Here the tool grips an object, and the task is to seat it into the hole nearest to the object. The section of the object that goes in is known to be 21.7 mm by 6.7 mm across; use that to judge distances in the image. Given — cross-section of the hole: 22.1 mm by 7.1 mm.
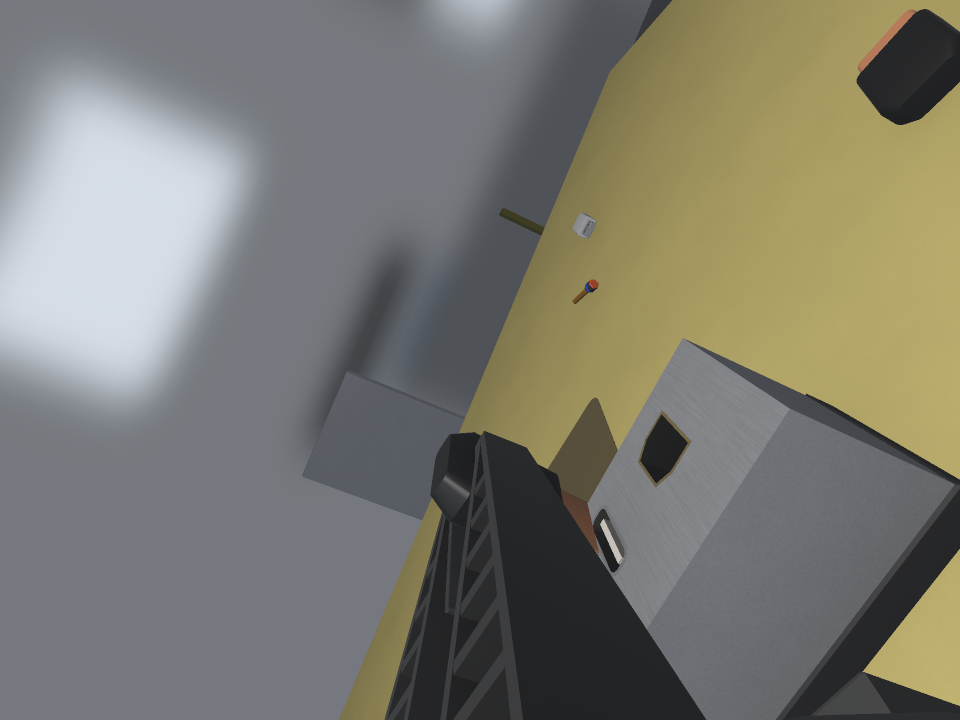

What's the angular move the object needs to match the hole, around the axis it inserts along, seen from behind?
9 degrees counterclockwise
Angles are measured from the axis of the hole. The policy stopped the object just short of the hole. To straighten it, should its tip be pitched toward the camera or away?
Its tip should be pitched toward the camera.
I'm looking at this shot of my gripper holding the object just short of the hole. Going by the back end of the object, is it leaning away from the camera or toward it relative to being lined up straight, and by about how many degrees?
Toward the camera, 3°
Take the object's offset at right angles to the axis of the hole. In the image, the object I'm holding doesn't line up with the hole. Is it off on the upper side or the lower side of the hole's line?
lower
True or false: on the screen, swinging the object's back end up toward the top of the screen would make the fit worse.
True
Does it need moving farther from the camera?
Yes.
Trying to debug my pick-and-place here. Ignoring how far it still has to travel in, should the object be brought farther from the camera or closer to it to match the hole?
Farther
